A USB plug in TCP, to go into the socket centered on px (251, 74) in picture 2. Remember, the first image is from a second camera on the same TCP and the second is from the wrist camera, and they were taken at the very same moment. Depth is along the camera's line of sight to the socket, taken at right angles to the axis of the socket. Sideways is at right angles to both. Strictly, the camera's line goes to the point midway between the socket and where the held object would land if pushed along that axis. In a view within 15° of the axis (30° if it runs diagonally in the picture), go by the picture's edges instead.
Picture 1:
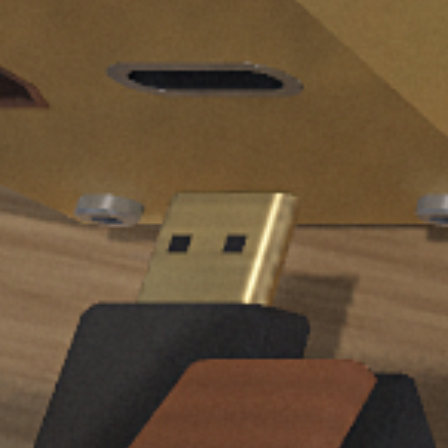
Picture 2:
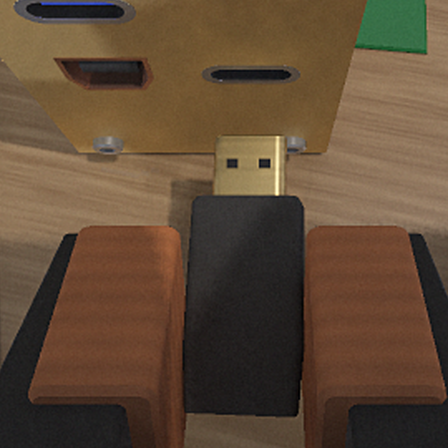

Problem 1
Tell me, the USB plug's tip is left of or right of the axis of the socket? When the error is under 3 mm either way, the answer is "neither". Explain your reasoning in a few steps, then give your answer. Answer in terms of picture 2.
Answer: Tip at (251, 136), socket at (251, 74)
Gap along the axis ≈ 4.9 mm
Pushed straight in, it lands at (251, 96)
Its miss has a component of 0.7 px right
Scale that way ≈ 8.69 px/mm
Offset = 0.7 / 8.69 = 0.1 mm
Answer: neither

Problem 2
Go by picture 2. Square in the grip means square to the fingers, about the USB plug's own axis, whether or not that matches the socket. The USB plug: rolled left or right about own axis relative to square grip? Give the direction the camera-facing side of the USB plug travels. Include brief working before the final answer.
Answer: Across its tip, its midline runs from (216, 137) to (286, 136)
Square in the fingers, that would run from (215, 135) to (286, 137)
So it's rolled about 7° left
Answer: Left

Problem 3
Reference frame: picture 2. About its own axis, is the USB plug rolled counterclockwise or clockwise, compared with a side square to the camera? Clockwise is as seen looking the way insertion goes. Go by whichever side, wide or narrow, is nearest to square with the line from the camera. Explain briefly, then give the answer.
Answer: Across its tip, its midline runs from (216, 137) to (286, 136)
Square to the camera, that would run from (215, 135) to (286, 137)
So it's rolled about 9° counterclockwise
Answer: Counterclockwise

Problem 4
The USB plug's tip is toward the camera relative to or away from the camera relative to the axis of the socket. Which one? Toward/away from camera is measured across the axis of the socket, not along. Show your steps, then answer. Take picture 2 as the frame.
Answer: Picture 2: tip at (251, 136), socket at (251, 74)
Picture 1: tip at (238, 194), socket at (206, 79)
Let g be the gap along the axis, d the offset away from picture 2's camera, and s the offset to the right in picture 2
s ≈ 0.1 mm
In picture 2 it looks 7.1 mm out along the axis: 0.92 g + 0.39 d = 7.1
In picture 1 it looks 3.8 mm across the axis (right is positive): 0.56 d + 0.83 s = 3.8
Solving: g = 4.9 mm, d = 6.6 mm
Answer: Away

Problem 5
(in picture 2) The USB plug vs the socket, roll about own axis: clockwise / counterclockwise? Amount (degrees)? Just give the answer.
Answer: Counterclockwise, 7°

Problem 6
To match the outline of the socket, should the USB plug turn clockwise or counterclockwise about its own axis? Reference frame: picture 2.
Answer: Clockwise
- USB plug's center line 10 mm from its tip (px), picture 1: (184, 363)
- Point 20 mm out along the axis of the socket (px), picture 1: (74, 441)
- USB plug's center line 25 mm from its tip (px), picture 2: (242, 390)
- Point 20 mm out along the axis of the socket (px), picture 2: (248, 270)
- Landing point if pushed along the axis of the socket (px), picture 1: (263, 120)
